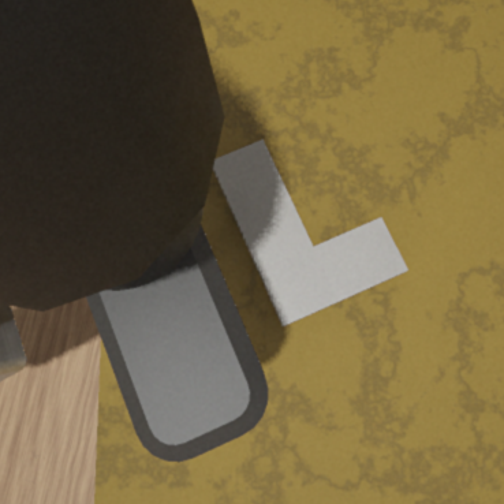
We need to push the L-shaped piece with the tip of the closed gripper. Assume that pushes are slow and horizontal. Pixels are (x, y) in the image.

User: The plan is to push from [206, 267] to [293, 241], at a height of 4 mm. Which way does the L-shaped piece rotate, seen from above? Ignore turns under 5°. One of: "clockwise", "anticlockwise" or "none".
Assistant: none
